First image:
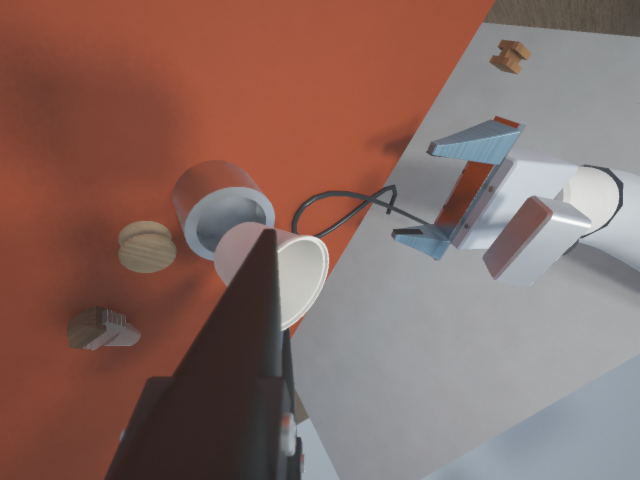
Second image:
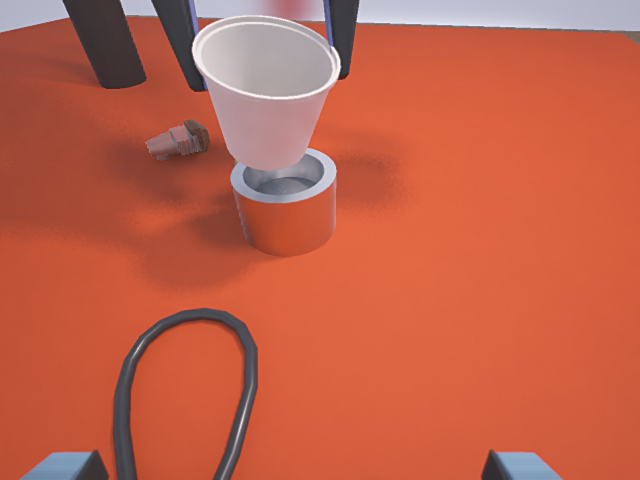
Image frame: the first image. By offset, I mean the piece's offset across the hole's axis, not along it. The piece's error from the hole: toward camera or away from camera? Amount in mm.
Away from camera, 6.2 mm.

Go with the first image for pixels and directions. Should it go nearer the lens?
Yes

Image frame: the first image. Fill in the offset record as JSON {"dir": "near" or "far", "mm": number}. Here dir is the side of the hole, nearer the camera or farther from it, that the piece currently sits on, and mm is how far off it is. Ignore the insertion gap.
{"dir": "far", "mm": 6.2}

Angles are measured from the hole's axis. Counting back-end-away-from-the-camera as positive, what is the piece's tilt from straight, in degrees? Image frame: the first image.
-5 degrees

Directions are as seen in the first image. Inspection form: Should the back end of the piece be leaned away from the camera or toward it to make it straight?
The back end should be leaned 5° away from the camera.

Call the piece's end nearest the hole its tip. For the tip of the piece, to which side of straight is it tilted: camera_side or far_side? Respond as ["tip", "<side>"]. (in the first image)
["tip", "far_side"]

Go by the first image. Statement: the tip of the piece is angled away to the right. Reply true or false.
false
